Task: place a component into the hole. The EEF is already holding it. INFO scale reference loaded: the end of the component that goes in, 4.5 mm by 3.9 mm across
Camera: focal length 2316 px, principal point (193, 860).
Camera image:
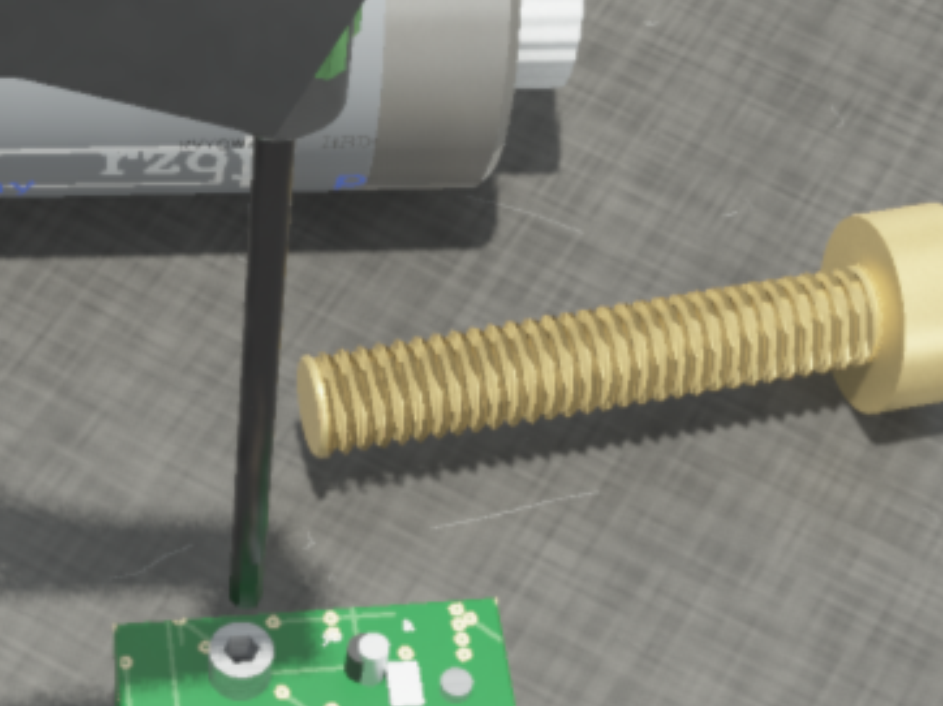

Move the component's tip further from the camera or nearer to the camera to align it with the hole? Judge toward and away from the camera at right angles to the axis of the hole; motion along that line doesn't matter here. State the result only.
nearer
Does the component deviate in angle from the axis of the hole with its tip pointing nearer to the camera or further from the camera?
nearer
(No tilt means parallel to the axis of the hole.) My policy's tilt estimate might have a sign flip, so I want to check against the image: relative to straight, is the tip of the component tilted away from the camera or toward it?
The tip is tilted toward the camera.
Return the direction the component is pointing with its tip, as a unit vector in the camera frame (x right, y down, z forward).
[-0.02, 0.53, 0.85]
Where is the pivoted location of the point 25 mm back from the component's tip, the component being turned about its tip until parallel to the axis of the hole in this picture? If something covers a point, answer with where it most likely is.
(254, 490)
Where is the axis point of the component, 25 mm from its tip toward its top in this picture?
(253, 474)
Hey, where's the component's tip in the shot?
(245, 598)
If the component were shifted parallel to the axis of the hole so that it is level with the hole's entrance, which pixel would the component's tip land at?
(243, 623)
